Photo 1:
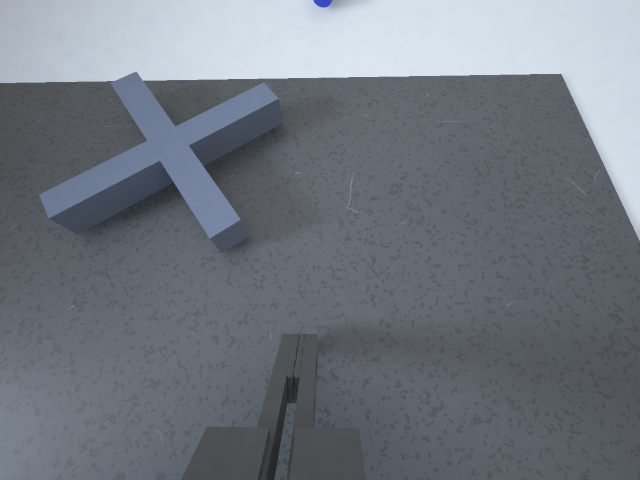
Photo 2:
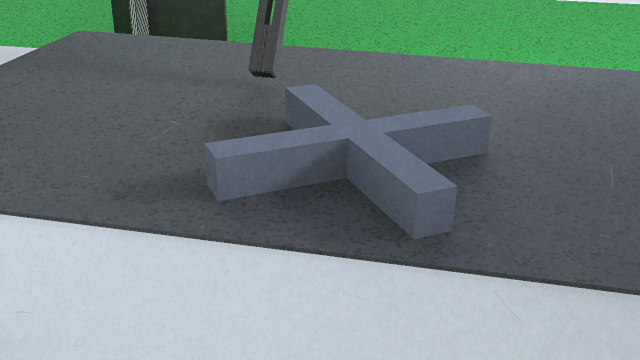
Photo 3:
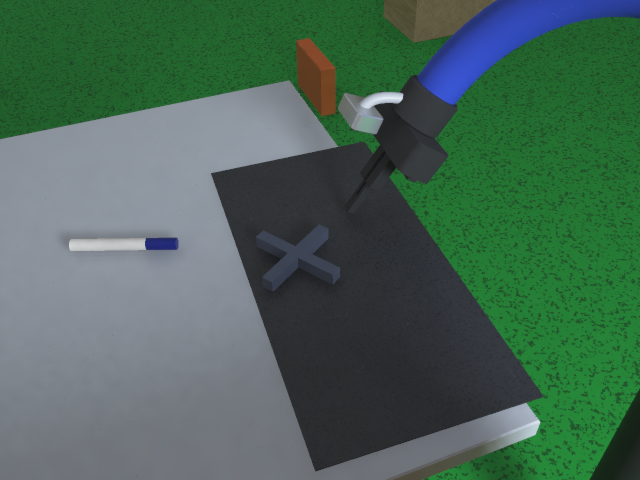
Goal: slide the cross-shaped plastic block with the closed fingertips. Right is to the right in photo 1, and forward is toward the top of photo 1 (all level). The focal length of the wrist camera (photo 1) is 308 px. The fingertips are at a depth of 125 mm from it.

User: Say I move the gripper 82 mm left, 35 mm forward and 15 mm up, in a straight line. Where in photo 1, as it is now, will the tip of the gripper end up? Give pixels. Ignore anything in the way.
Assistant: (101, 251)

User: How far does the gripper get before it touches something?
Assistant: All the way

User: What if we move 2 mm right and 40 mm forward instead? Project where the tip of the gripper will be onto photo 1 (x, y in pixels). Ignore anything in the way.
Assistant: (307, 253)

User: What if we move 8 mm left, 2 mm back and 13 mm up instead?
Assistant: (274, 348)
